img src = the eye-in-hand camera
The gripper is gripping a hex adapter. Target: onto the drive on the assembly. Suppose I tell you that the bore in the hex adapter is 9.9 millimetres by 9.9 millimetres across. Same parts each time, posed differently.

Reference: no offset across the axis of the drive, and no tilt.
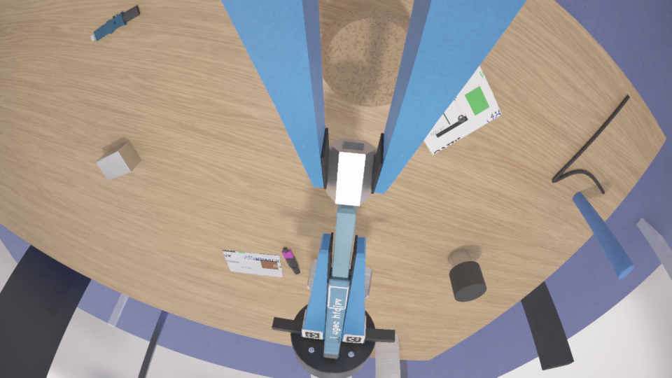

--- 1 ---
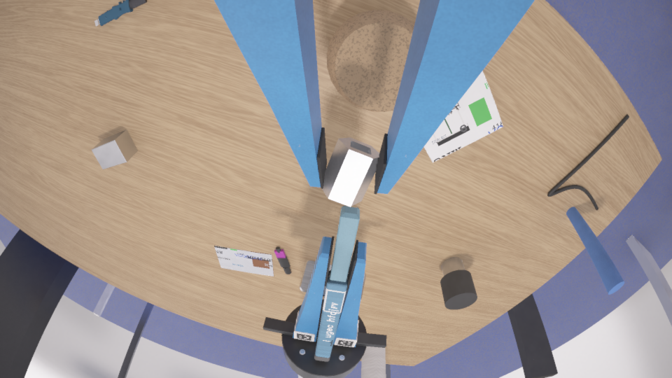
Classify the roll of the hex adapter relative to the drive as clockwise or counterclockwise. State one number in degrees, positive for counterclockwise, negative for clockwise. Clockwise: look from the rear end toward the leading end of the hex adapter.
0
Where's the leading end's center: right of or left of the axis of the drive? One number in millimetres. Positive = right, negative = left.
-6.3
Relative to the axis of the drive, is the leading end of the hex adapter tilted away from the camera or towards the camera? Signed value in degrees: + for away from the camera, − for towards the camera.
-2

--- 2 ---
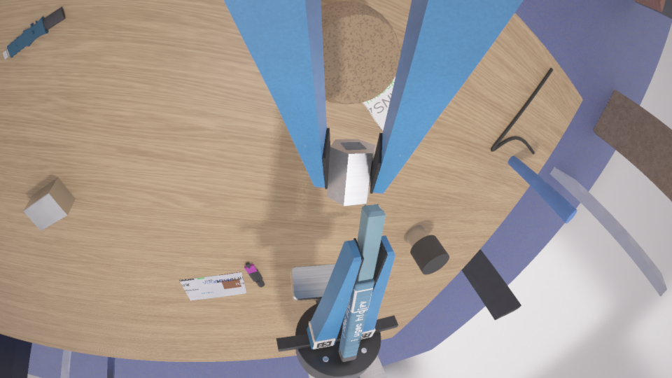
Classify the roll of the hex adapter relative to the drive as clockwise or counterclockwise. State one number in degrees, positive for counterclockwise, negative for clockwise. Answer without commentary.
1
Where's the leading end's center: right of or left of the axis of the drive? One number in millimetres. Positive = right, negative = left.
-13.2
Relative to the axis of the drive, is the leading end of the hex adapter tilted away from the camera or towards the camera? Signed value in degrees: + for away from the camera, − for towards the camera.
0

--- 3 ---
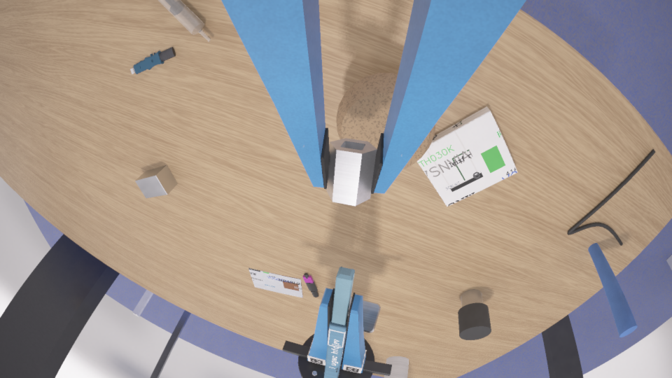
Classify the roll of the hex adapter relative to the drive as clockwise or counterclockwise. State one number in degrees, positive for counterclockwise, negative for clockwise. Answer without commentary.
0
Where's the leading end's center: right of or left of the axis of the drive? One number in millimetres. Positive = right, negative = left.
-3.6
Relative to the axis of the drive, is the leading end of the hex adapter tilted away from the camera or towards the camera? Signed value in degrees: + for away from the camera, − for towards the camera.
0

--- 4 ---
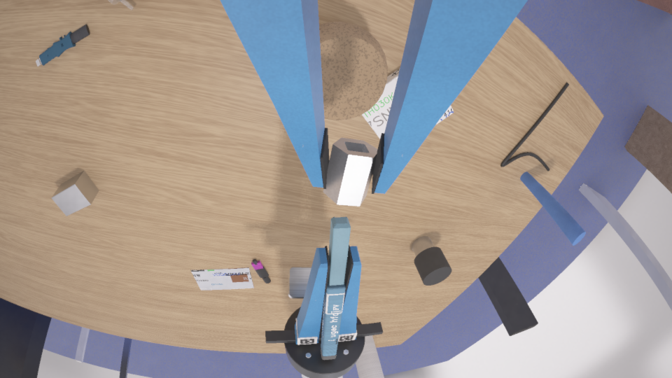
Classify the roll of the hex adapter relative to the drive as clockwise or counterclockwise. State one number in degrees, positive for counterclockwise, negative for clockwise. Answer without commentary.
-1
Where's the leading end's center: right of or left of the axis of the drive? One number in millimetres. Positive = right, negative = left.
0.9
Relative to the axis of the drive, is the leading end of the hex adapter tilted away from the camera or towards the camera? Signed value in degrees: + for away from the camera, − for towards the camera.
2

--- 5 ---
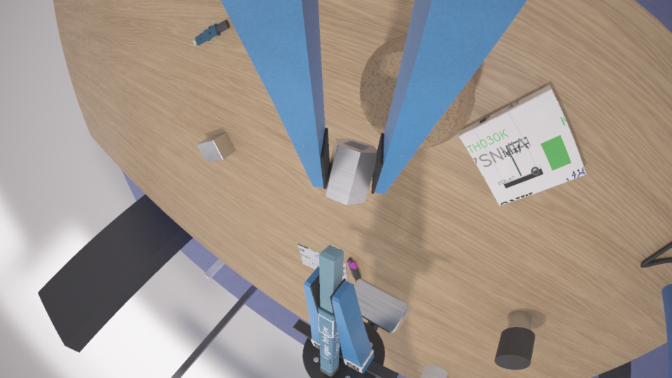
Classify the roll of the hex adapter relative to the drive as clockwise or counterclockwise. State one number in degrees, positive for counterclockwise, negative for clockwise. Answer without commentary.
8
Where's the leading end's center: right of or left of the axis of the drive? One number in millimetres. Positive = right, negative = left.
5.1
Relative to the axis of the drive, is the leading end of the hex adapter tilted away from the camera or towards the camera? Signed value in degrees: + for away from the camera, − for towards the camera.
-6

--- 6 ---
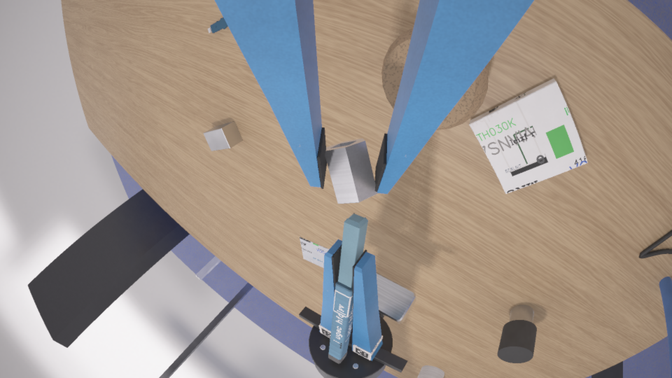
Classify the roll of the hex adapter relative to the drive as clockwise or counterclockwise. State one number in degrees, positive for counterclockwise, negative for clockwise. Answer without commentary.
6
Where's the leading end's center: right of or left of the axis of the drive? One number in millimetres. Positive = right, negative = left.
-1.3
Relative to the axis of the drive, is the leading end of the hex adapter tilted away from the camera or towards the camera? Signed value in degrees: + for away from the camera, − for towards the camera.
-10

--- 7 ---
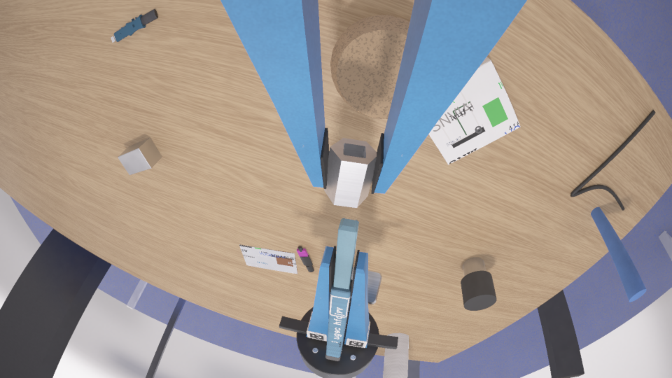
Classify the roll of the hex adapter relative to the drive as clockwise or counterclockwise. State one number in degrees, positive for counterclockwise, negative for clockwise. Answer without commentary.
8
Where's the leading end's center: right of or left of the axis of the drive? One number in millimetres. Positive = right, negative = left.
-3.0
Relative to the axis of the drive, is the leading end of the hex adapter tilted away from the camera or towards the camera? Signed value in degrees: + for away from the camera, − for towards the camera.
10
